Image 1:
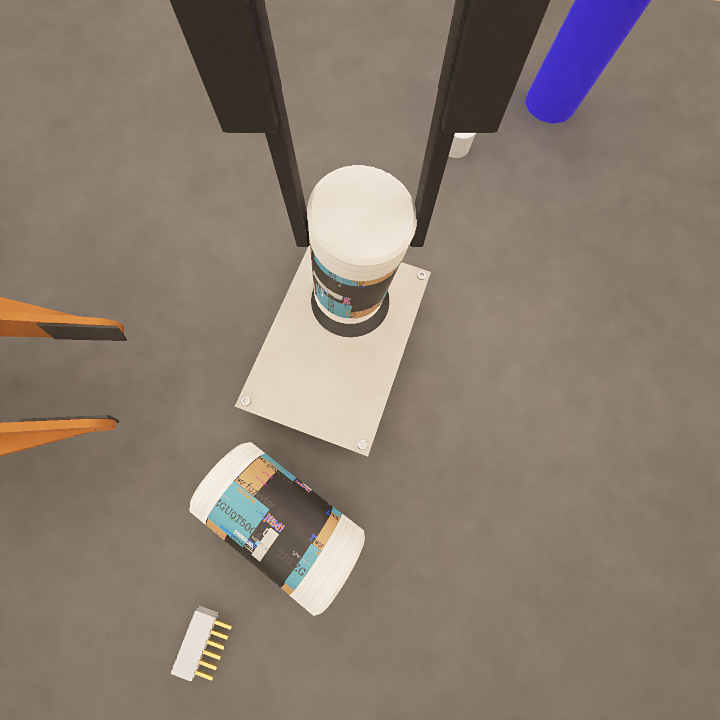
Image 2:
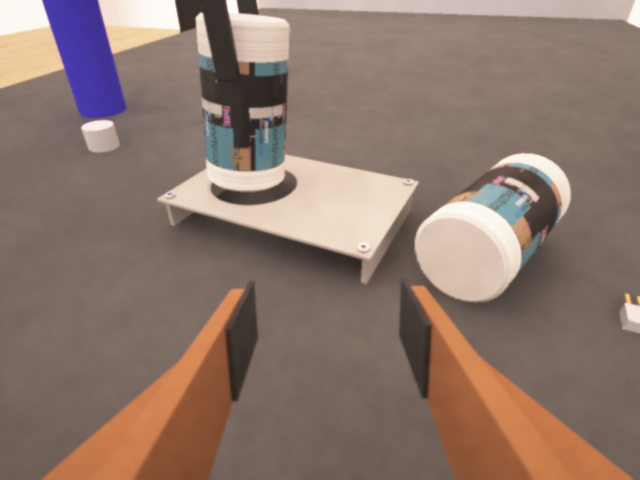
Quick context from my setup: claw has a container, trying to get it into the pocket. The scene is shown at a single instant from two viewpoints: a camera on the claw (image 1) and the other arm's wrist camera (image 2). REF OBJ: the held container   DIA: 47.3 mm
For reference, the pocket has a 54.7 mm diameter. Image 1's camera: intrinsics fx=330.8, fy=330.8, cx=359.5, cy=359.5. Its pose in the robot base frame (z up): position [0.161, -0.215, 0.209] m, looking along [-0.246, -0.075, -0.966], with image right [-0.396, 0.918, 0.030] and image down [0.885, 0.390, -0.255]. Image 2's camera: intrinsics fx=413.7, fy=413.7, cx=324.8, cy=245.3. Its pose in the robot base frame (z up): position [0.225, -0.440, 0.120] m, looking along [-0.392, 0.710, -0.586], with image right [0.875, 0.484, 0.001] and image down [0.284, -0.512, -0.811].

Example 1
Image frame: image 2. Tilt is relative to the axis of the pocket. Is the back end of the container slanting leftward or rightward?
It slants rightward.
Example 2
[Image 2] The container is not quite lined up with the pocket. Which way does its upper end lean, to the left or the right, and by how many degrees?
To the right, 5°
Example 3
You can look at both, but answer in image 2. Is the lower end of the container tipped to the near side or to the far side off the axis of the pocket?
near side
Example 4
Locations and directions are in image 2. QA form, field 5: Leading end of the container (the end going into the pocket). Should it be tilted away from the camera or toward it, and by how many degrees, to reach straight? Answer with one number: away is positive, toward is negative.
3°
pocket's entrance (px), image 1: [350, 299]
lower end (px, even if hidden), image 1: [348, 291]
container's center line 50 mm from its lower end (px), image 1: [355, 255]
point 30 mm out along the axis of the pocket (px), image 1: [350, 278]
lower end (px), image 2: [246, 176]
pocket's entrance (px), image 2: [254, 182]
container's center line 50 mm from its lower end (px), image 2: [245, 94]
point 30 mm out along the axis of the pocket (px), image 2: [249, 136]
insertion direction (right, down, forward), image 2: [0.00, 0.81, 0.59]
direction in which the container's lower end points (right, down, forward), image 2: [-0.08, 0.84, 0.53]
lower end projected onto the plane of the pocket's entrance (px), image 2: [247, 182]
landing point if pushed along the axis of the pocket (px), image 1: [349, 294]
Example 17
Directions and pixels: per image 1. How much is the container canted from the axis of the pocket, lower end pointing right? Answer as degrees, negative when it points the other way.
-4
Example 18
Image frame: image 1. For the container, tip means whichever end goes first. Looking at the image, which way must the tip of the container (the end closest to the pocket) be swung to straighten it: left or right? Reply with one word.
right
